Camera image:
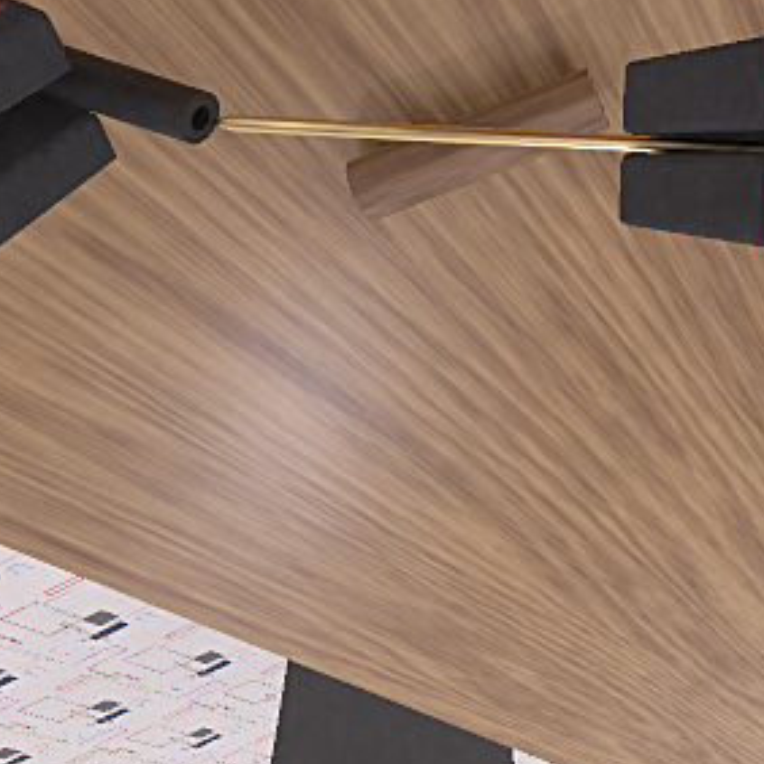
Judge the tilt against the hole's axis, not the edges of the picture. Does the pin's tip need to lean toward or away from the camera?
It needs to lean toward the camera.
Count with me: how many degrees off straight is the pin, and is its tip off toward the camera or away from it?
3 degrees, away from the camera.
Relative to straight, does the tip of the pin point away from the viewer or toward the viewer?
away
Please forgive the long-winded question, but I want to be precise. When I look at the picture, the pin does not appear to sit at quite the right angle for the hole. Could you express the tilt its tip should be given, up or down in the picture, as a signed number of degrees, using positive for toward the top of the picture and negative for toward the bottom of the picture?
+15°
